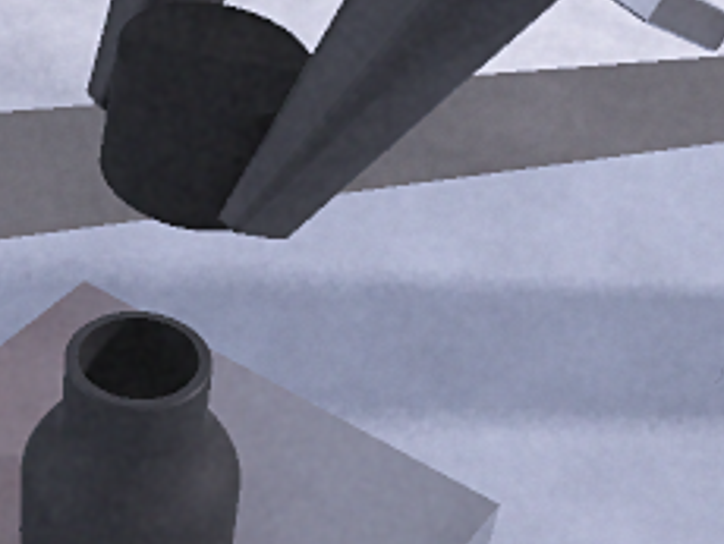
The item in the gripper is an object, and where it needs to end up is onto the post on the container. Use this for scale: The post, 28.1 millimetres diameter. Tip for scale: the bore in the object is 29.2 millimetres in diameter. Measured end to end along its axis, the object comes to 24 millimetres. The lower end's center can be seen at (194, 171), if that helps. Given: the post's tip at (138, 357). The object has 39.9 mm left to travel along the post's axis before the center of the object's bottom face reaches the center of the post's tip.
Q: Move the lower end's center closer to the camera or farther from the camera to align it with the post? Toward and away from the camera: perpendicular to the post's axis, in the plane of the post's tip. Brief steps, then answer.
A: Lower end at (194, 171), post at (138, 357)
Gap along the axis ≈ 39.9 mm
Pushed straight on, it lands at (179, 340)
Its miss has a component of 20.4 px farther from the camera
Scale that way ≈ 3.5 px/mm
Offset = 20.4 / 3.5 = 5.8 mm
Final answer: closer
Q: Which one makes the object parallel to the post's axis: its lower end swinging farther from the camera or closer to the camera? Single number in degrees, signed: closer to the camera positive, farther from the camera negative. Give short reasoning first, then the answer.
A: Lower end at (194, 171)
20 mm back along its center line: (213, 77)
If it were straight, that would be at (202, 76)
The difference has a component of 0.3 px closer to the camera
At about 3.27 px/mm, that's 0.3 / 3.27 = 0.1 mm
Its tail end leans asin(0.1 / 20) = 0° that way
Final answer: 0
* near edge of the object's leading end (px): (190, 231)
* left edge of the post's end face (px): (67, 352)
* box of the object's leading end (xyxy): [99, 115, 287, 232]
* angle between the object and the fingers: 27°
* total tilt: 5°
